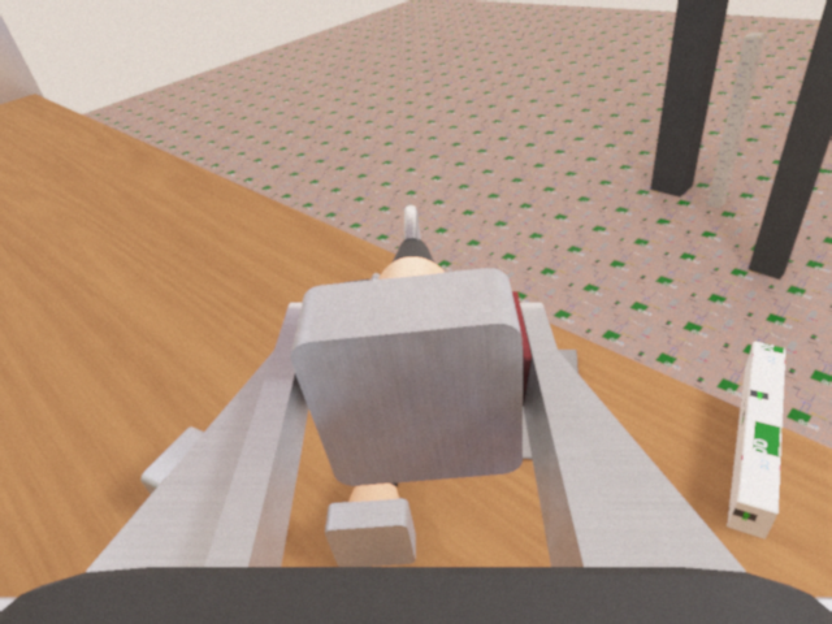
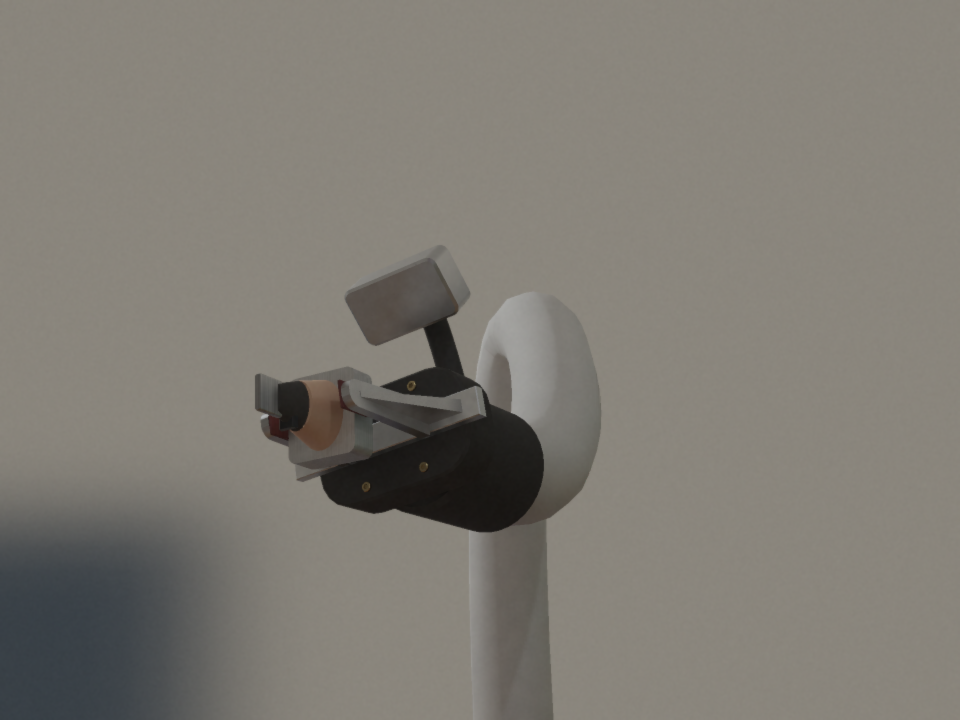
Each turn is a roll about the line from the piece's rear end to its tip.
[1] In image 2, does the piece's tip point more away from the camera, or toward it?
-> toward

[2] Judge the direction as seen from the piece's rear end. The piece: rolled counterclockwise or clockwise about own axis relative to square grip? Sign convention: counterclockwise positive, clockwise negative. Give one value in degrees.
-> +7.0

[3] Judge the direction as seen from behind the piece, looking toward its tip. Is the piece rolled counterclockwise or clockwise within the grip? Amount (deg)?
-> counterclockwise, 7.0 degrees

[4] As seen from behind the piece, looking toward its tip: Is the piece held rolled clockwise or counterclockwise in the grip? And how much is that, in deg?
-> counterclockwise, 7.0 degrees
